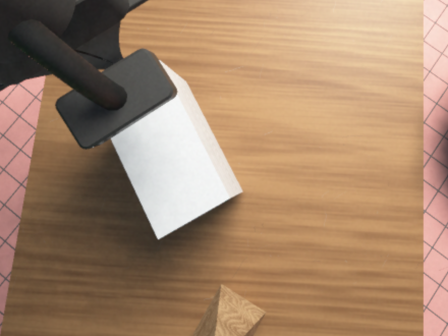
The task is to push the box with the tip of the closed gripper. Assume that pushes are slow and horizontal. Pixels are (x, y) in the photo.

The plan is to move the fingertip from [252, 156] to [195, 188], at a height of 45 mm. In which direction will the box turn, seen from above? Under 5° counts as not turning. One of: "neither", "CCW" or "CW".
CW
